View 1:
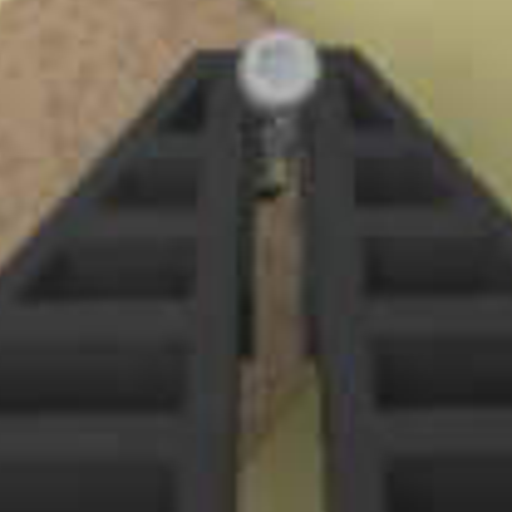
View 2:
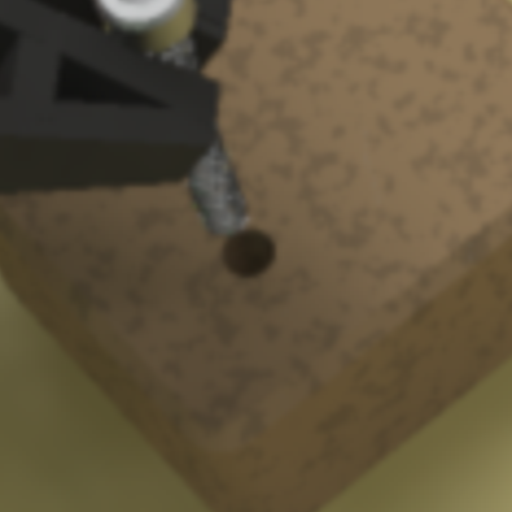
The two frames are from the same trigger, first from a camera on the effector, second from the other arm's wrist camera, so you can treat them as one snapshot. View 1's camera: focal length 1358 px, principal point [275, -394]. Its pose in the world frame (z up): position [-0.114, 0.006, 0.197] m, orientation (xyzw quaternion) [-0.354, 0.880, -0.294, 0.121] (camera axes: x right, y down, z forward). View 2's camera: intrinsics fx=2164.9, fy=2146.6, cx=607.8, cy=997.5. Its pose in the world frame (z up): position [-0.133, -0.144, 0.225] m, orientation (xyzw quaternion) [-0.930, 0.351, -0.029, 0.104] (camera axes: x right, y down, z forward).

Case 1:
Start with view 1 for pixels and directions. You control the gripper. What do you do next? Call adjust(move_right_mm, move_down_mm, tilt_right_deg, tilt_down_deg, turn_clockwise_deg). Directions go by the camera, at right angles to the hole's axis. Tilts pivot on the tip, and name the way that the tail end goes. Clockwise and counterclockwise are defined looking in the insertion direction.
adjust(-0.7, -0.9, -2, 0, 0)
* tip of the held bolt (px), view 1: [270, 166]
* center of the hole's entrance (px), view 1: [265, 176]
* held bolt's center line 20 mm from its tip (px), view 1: [275, 114]
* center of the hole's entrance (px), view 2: [248, 252]
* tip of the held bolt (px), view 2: [224, 215]
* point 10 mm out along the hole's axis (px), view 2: [230, 196]
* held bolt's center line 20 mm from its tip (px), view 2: [180, 95]
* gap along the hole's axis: 7.9 mm
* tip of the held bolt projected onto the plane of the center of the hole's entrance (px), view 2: [239, 258]
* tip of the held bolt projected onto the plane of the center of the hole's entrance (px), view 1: [271, 184]
